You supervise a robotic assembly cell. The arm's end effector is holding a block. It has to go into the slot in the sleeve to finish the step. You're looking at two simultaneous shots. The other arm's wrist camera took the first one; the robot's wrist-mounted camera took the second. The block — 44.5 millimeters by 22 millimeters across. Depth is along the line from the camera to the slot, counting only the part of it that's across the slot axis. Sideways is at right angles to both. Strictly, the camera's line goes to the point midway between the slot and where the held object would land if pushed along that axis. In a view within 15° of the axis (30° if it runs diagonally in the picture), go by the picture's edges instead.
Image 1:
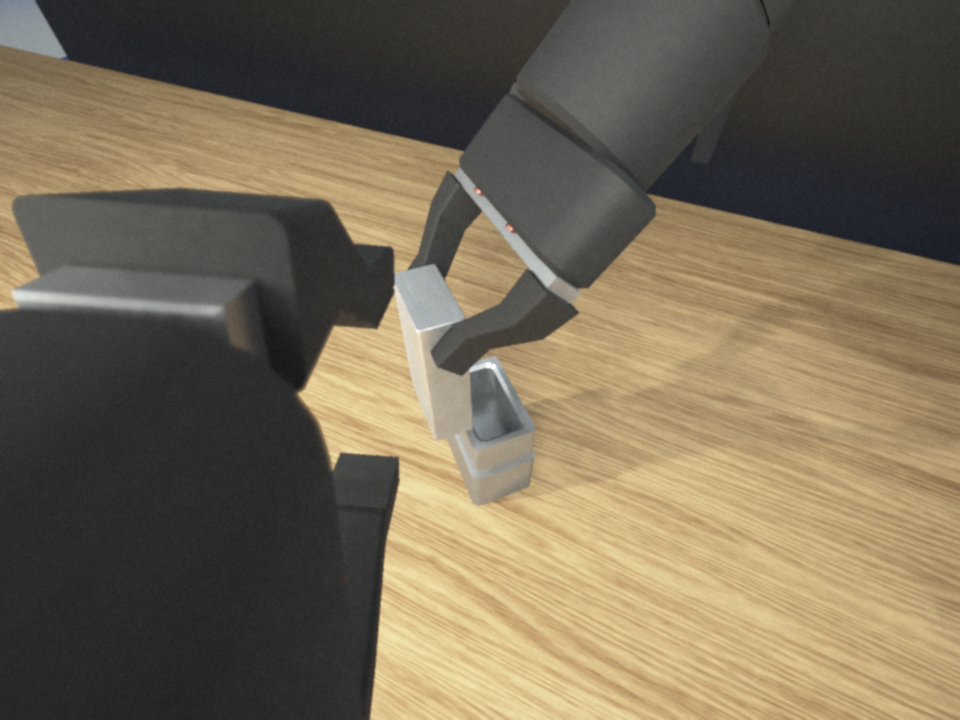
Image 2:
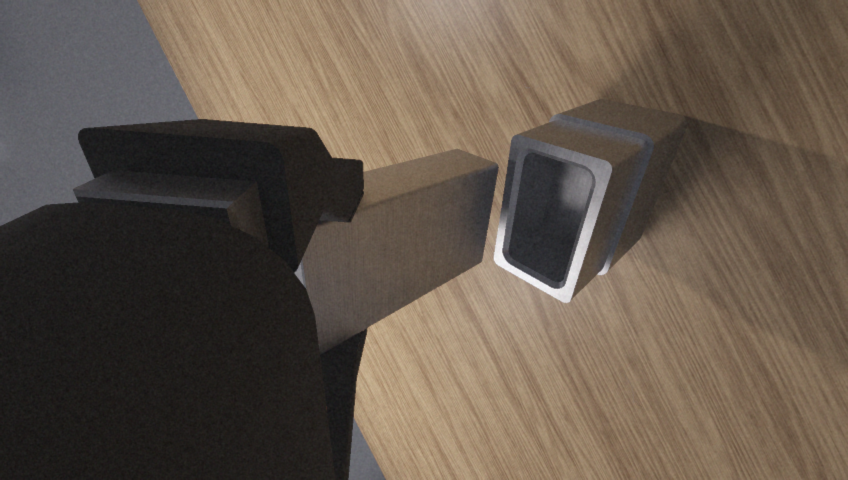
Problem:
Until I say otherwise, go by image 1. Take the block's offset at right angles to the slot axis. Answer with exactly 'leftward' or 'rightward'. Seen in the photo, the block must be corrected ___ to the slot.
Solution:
rightward

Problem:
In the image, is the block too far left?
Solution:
Yes

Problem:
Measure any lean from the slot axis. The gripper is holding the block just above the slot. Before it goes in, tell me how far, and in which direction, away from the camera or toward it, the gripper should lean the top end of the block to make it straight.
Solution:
4 degrees, toward the camera

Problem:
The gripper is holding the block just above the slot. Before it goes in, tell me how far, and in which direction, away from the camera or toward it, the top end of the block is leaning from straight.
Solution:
4 degrees, away from the camera

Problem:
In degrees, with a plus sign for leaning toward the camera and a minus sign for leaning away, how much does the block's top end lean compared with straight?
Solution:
-4°

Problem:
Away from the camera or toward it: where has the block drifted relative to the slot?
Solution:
Toward it
